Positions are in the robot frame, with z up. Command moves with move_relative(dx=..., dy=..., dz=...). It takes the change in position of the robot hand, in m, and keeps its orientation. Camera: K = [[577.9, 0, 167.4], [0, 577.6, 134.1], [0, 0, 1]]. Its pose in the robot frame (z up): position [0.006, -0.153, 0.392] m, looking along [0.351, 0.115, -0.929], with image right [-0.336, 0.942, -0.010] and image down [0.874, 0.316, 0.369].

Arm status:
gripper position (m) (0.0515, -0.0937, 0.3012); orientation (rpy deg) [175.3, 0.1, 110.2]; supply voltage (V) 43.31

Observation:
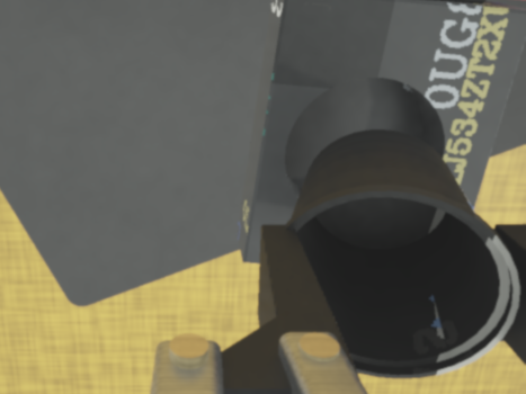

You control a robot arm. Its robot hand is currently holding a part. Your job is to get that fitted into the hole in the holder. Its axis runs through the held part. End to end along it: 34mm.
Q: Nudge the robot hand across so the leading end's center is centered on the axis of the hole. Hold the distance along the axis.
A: move_relative(dx=-0.0044, dy=-0.0010, dz=-0.0001)

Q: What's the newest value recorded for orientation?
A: [175.3, 0.1, 110.2]
